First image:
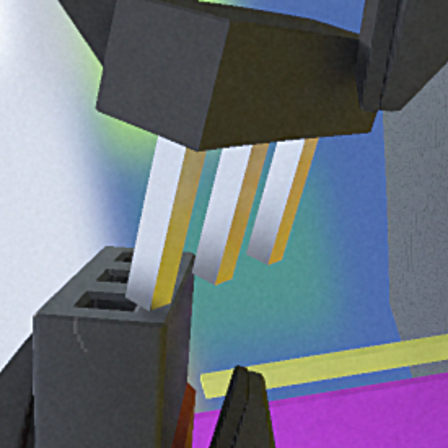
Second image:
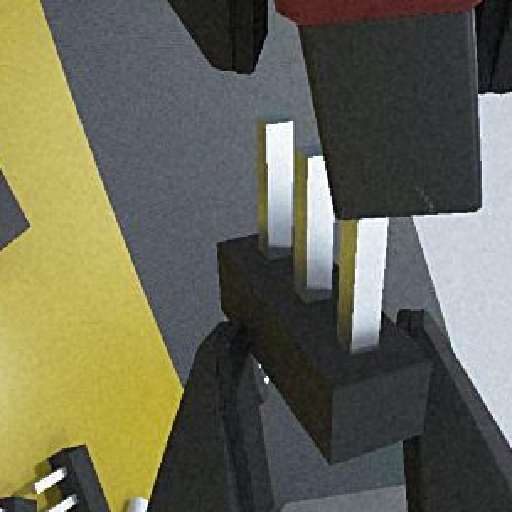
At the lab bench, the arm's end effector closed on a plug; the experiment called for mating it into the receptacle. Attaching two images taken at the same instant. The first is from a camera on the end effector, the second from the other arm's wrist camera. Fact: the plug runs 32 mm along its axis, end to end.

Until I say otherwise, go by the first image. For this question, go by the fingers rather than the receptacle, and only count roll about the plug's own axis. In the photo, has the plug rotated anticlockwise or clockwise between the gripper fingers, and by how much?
It has rotated 32.7° clockwise between the fingers.

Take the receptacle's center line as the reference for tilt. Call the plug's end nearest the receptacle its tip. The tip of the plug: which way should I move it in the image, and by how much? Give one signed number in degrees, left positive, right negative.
-8.4°

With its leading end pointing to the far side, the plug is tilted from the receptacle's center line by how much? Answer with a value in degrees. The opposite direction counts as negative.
12.1

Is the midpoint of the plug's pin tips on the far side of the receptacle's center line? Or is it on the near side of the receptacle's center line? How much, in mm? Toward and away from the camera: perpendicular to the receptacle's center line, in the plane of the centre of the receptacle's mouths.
3.9 mm to the near side

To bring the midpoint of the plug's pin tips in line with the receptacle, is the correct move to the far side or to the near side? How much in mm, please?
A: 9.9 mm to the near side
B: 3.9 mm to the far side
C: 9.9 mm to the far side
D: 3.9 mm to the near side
B

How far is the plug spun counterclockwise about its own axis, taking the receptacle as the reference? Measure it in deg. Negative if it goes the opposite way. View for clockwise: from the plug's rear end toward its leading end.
-31.8

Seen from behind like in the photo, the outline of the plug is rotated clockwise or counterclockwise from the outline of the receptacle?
clockwise
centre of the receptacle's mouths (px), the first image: (128, 276)
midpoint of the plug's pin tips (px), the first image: (211, 275)
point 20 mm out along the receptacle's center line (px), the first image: (137, 119)
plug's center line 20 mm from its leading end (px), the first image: (252, 120)
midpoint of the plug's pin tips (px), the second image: (315, 150)
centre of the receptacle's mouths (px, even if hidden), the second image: (406, 118)
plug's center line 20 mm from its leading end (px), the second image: (312, 294)
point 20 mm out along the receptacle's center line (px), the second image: (420, 247)
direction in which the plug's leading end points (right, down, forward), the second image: [0.04, -0.79, -0.62]
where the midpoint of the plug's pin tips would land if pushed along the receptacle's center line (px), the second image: (313, 138)
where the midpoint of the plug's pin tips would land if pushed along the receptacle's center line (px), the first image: (210, 288)

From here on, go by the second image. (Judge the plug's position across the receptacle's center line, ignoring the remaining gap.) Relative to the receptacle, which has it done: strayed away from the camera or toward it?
toward

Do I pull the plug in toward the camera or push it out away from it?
Push it out away from the camera, 1.6 mm.
